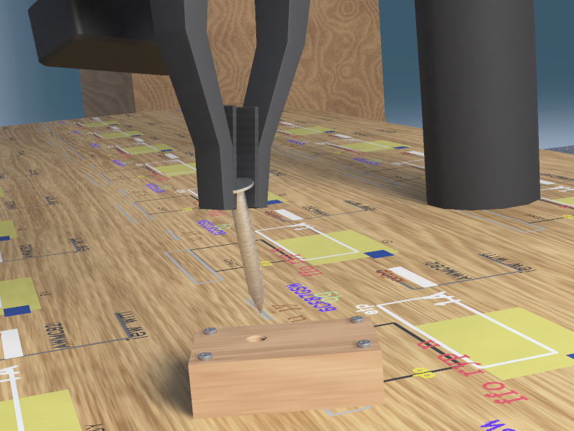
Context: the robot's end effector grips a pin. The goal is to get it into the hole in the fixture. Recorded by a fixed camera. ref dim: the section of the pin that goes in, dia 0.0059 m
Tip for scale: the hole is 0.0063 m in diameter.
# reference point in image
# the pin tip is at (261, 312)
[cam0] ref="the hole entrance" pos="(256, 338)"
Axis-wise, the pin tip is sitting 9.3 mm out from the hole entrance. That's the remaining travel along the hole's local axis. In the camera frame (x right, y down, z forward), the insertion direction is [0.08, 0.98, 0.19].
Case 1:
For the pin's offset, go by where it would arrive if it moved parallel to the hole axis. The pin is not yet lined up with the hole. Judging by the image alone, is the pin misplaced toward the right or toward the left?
Toward the right
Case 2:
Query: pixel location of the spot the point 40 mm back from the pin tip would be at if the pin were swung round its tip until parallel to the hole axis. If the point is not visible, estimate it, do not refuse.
(251, 203)
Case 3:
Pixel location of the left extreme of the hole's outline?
(247, 339)
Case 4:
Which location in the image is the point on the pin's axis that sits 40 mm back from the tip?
(240, 210)
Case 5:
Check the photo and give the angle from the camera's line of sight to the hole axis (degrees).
71.9 degrees
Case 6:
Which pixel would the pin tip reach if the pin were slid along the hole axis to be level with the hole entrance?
(263, 337)
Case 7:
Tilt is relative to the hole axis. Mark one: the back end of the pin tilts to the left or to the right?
left
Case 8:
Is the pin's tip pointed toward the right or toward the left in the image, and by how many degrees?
Toward the right, 6.2°
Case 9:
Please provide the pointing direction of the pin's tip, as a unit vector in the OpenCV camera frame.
[0.17, 0.92, 0.35]
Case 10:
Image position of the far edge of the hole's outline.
(256, 335)
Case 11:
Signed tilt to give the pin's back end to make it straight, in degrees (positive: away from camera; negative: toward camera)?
+9.4°
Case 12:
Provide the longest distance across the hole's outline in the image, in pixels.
17 px
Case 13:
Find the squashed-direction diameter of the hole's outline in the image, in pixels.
5 px
